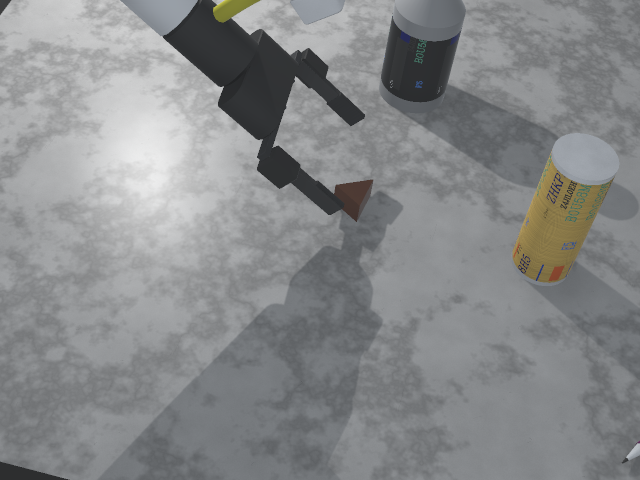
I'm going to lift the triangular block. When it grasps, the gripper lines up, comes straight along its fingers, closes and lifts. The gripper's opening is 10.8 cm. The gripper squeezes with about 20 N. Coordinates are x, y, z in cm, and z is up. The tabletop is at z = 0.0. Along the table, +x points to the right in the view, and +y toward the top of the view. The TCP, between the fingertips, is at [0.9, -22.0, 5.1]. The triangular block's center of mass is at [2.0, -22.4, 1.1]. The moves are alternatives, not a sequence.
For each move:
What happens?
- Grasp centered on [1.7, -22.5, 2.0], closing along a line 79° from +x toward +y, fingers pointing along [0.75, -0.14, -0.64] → It slips out of the fingers as they lift.
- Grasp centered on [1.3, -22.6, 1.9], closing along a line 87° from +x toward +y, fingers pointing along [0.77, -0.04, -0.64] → It slips out of the fingers as they lift.
